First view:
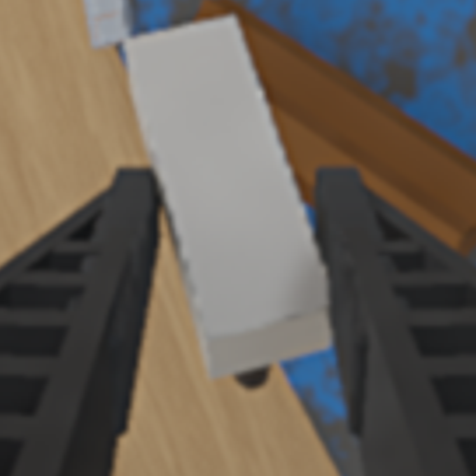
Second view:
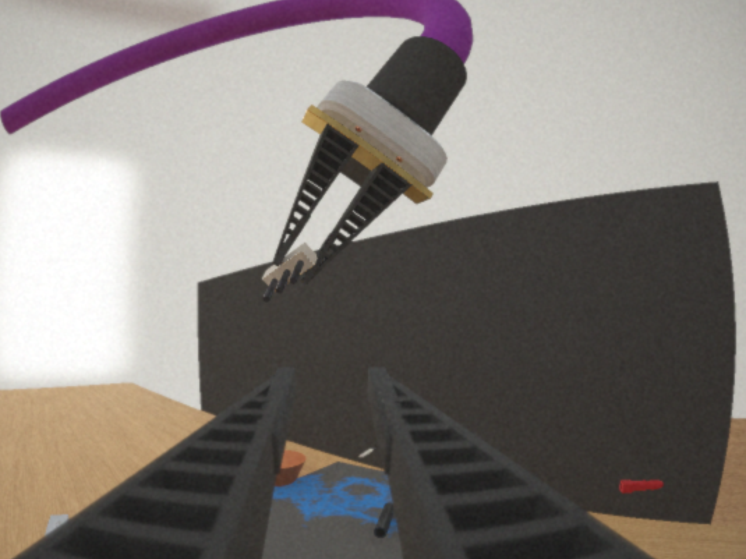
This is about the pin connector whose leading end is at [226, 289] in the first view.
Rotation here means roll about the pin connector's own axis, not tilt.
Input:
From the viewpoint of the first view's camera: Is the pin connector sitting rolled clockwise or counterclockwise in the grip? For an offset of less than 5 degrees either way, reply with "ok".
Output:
counterclockwise

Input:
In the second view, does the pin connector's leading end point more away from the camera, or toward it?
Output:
toward
